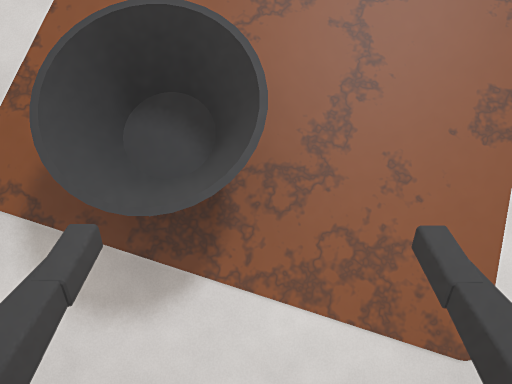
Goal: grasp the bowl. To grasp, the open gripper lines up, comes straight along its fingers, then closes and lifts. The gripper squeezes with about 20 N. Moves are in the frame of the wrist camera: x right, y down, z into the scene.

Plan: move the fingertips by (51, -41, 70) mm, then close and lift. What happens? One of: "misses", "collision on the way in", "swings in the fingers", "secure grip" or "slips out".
collision on the way in

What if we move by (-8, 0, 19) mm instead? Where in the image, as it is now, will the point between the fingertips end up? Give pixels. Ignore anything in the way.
(233, 229)

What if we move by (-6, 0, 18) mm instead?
(237, 230)

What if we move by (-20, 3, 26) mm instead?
(199, 237)
